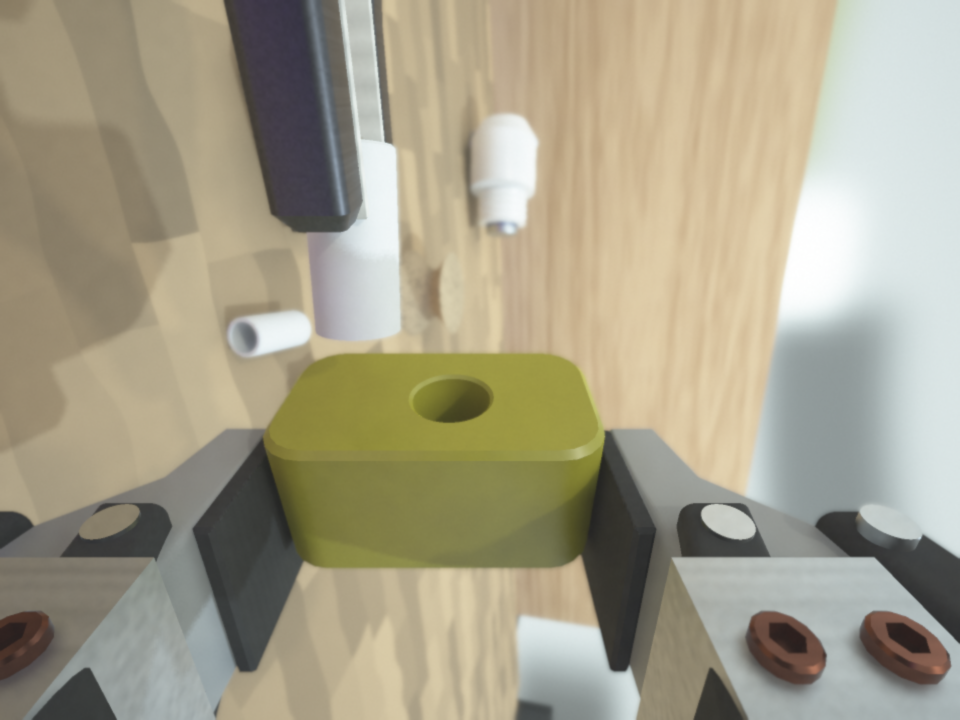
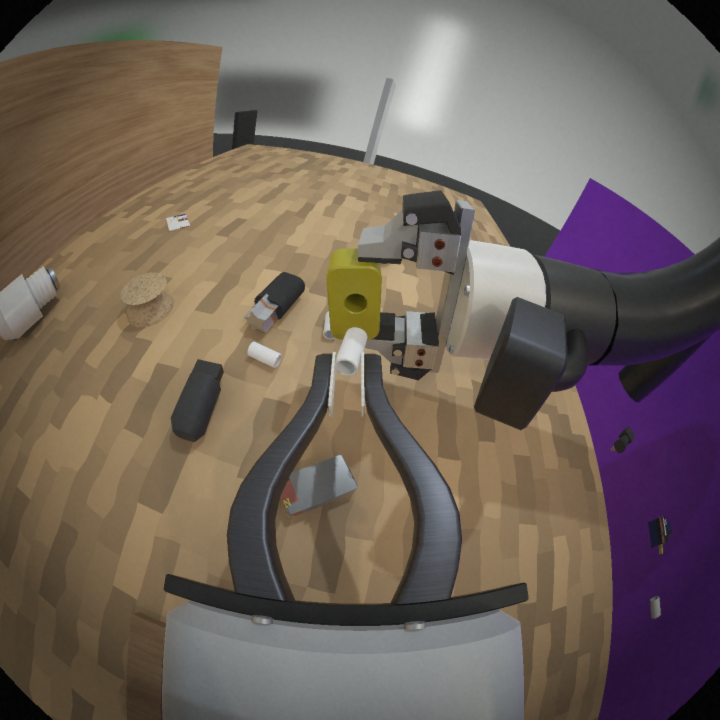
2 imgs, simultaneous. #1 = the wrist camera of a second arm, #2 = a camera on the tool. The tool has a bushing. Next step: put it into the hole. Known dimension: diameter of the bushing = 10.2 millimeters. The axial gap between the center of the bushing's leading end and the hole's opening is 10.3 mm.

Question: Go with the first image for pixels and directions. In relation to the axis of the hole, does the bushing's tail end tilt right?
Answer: yes
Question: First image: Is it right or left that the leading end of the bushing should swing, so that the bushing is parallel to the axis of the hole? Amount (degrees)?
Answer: 4° right
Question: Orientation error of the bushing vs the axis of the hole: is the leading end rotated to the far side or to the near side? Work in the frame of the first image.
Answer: near side
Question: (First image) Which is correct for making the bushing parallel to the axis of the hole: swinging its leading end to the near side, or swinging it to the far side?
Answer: far side
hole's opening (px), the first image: (451, 396)
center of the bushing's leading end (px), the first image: (358, 329)
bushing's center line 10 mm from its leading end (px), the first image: (354, 246)
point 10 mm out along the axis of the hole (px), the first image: (448, 330)
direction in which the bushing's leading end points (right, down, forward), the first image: [-0.03, 0.95, 0.32]
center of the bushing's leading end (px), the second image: (356, 336)
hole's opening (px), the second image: (355, 303)
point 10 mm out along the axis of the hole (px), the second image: (355, 316)
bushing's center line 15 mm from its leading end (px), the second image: (349, 358)
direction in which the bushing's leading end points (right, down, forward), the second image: [0.20, -0.67, 0.71]
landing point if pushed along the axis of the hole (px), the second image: (356, 322)
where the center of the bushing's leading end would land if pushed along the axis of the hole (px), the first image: (369, 398)
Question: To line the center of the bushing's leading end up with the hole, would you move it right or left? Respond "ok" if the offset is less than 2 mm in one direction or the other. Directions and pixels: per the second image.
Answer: ok
